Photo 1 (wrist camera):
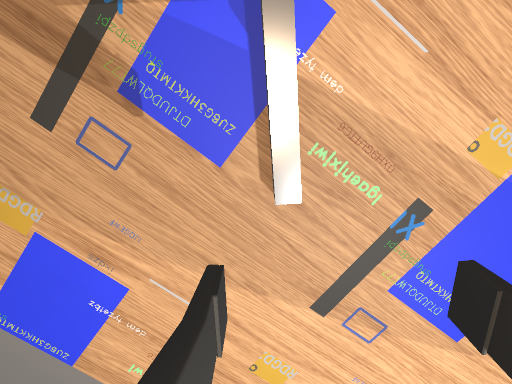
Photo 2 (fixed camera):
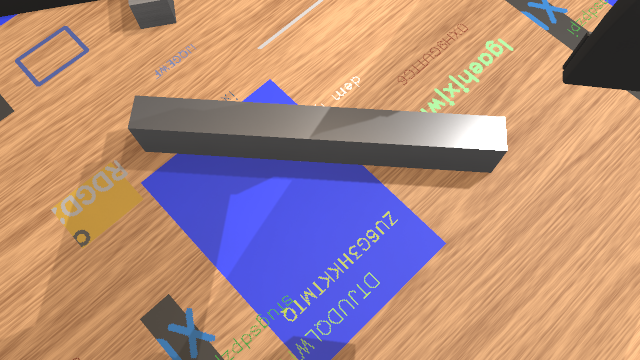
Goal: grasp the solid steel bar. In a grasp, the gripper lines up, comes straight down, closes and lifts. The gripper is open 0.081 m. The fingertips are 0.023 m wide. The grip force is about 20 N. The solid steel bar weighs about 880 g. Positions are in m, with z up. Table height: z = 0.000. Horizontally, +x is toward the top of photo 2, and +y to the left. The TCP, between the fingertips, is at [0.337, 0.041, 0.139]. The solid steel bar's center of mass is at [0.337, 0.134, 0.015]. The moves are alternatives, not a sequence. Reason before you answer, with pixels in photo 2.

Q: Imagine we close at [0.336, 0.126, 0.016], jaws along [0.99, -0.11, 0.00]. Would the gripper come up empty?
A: Open fingertips: [325, 205] and [340, 71]
Their height above the table: 0.016 m
Way in: clear.
The fingers overlap it by 0.013 m from their tips.
Width at the pads: 0.019 m
Once gripped, the pads press on it head-on.
Weight: about 880 g
Center of mass: [317, 135], 0.009 m horizontally from the middle of where it's gripped
The pads can hold that.
Answer: No.

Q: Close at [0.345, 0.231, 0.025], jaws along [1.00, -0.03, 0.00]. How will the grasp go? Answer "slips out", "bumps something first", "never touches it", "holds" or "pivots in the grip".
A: Open fingertips: [124, 184] and [147, 49]
Their height above the table: 0.025 m
Way in: clear.
The fingers overlap it by 0.004 m from their tips.
Width at the pads: 0.019 m
Once gripped, the pads press on it head-on.
Weight: about 880 g
Center of mass: [317, 135], 0.093 m horizontally from the middle of where it's gripped
That's more twist than the pads can resist.
Answer: pivots in the grip

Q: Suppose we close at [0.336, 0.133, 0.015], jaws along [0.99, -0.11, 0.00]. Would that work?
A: Open fingertips: [311, 205] and [328, 71]
Their height above the table: 0.015 m
Way in: clear.
The fingers overlap it by 0.014 m from their tips.
Width at the pads: 0.019 m
Once gripped, the pads press on it head-on.
Weight: about 880 g
Center of mass: [317, 135], 0.002 m horizontally from the middle of where it's gripped
The pads can hold that.
Answer: Yes.

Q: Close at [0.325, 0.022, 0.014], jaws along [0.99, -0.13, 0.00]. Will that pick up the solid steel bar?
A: Open fingertips: [527, 226] and [525, 88]
Their height above the table: 0.014 m
Way in: clear.
Between the pads: nothing. They close 0.003 m to the side of it.
Answer: No

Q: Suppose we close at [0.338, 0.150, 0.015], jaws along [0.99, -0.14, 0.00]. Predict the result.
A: Open fingertips: [275, 203] and [299, 70]
Their height above the table: 0.015 m
Way in: clear.
The fingers overlap it by 0.015 m from their tips.
Width at the pads: 0.020 m
Once gripped, the pads press on it head-on.
Weight: about 880 g
Center of mass: [317, 135], 0.016 m horizontally from the middle of where it's gripped
The pads can hold that.
Answer: It's held firmly, and lifts cleanly.

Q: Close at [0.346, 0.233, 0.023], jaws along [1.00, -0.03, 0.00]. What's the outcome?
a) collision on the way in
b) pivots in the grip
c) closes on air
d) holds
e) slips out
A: Open fingertips: [121, 184] and [144, 50]
Their height above the table: 0.023 m
Way in: clear.
The fingers overlap it by 0.006 m from their tips.
Width at the pads: 0.019 m
Once gripped, the pads press on it head-on.
Weight: about 880 g
Center of mass: [317, 135], 0.094 m horizontally from the middle of where it's gripped
That's more twist than the pads can resist.
Answer: b
